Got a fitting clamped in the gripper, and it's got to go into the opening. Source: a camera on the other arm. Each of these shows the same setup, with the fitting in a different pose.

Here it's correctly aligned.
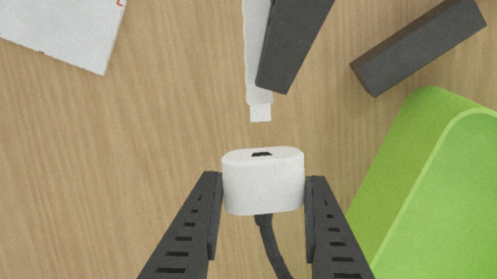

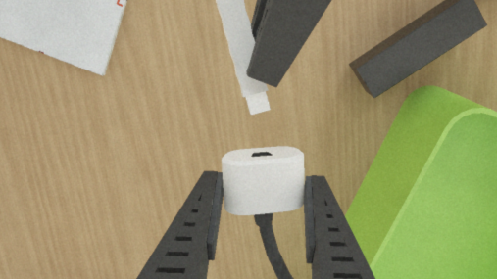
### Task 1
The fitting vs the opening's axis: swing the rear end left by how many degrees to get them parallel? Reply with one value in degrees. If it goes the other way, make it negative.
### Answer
-13
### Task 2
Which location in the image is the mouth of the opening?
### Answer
(261, 154)

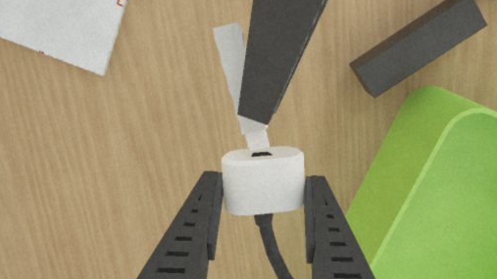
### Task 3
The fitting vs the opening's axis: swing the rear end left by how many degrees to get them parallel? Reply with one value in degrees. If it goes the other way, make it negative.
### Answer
-13
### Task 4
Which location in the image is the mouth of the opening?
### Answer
(261, 154)

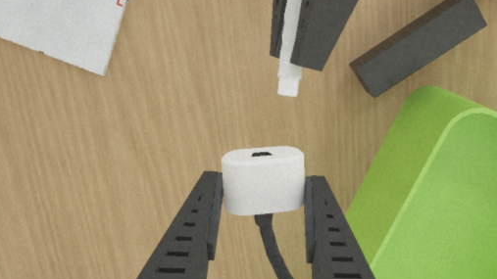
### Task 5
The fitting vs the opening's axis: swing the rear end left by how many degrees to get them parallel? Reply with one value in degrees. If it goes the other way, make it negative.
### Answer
8
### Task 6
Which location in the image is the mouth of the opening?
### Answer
(261, 154)
